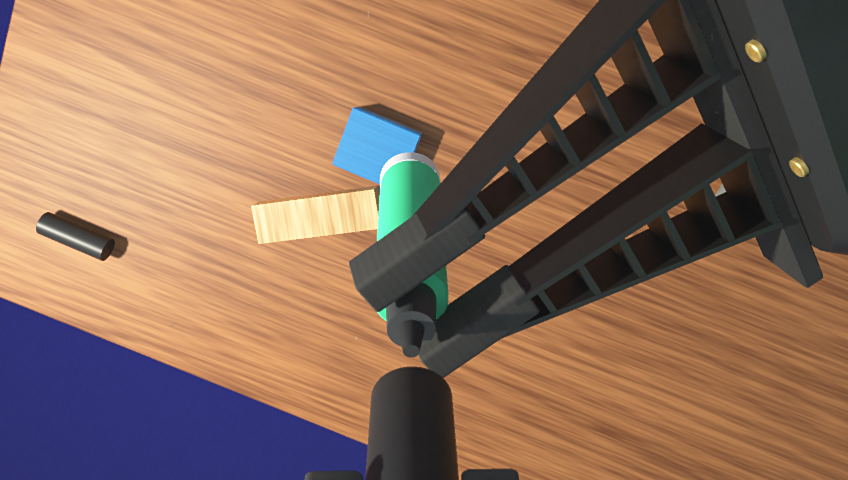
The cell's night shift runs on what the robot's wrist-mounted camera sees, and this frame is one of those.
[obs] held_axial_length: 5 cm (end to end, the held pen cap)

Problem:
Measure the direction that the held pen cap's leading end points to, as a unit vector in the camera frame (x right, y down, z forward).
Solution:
[-0.02, -0.48, 0.88]
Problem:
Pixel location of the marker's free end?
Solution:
[411, 351]
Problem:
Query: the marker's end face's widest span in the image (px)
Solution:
17
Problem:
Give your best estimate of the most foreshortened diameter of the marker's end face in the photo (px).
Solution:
12
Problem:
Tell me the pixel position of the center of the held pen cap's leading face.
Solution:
[411, 397]
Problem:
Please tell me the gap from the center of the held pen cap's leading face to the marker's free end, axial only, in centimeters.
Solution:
2.2
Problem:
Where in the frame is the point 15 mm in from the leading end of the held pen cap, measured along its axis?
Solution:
[412, 449]
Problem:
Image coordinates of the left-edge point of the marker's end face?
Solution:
[402, 351]
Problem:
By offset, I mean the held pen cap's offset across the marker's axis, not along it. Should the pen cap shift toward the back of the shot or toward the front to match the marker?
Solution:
Toward the back
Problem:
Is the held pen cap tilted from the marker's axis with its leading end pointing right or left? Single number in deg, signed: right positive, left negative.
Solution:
0
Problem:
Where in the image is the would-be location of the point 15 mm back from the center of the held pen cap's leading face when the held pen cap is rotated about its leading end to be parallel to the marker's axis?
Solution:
[412, 454]
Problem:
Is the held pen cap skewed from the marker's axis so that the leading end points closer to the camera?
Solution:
no
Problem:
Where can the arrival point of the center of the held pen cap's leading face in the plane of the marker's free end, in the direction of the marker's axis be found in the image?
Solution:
[411, 330]
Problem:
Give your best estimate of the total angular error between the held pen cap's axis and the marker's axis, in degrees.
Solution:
5
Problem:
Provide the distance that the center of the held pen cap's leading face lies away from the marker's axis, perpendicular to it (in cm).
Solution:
0.7
